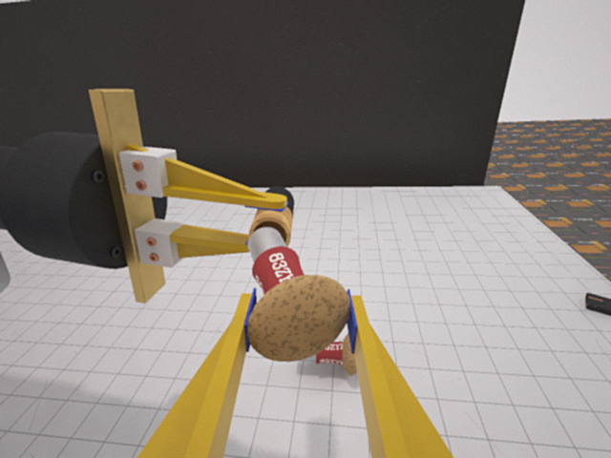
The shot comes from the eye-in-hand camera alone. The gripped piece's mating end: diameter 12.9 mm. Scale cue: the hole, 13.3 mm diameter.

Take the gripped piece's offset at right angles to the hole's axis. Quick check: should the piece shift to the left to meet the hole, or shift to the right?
It should shift to the right.
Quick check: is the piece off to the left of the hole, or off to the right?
It's off to the left.
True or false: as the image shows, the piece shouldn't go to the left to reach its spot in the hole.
True
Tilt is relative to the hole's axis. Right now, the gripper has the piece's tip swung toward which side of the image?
Left
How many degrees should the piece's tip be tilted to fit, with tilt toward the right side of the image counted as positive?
22°
